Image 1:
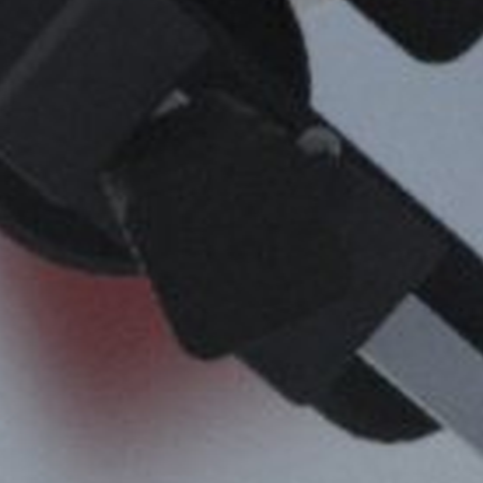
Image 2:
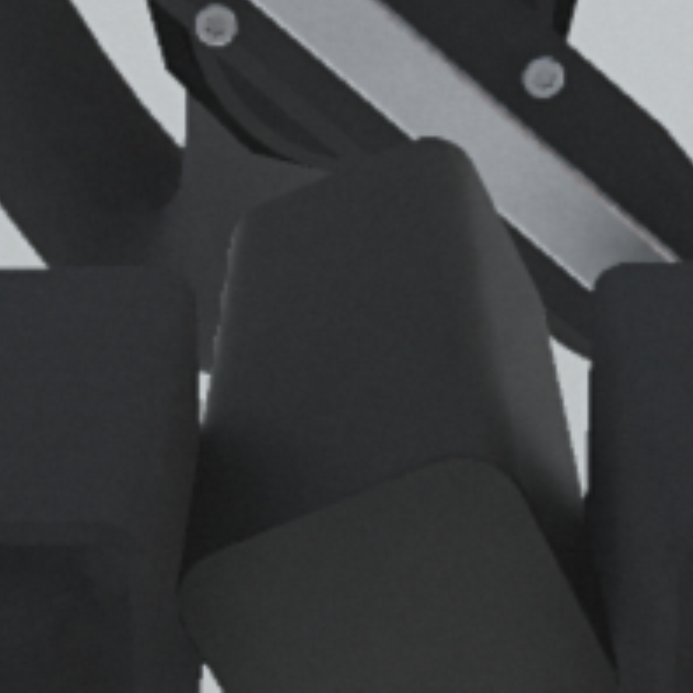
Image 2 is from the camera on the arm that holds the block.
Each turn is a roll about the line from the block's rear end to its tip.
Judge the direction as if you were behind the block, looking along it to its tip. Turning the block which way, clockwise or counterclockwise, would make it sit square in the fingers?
clockwise

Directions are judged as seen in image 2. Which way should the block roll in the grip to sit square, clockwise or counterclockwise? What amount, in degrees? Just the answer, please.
clockwise, 25°

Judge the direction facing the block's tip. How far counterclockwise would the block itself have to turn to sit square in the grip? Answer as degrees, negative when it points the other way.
25

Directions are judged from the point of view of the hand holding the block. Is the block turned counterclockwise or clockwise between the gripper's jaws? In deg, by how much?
counterclockwise, 25°
